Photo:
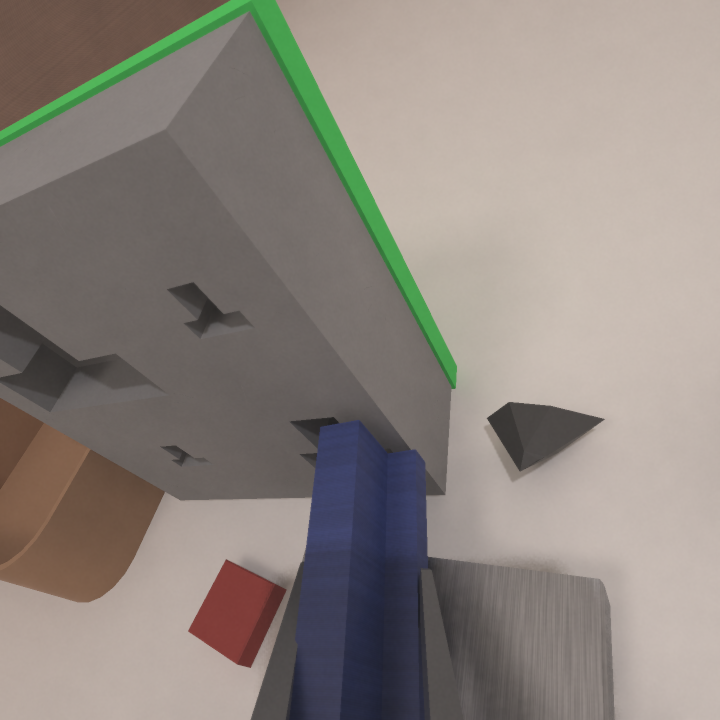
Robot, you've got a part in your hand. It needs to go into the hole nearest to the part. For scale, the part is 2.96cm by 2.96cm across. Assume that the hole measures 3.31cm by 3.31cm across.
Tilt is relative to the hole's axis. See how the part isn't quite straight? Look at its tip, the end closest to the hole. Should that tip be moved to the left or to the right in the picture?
Right

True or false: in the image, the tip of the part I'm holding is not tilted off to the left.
False

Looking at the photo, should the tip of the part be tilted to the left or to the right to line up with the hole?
To the right.

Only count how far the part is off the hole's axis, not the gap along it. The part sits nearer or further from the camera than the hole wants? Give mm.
Nearer, 9.7 mm.

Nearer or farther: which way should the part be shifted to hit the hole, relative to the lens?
Farther

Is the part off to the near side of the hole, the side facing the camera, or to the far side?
near

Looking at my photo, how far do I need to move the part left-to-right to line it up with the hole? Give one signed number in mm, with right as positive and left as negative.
-7.7 mm

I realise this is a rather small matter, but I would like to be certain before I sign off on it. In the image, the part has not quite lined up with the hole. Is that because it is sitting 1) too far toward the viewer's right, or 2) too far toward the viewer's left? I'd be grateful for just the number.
1

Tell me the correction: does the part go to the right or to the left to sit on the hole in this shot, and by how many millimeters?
To the left, 7.7 millimeters

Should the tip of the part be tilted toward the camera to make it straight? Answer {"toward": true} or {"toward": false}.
{"toward": true}

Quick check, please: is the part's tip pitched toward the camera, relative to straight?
No

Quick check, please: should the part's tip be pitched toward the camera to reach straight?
Yes
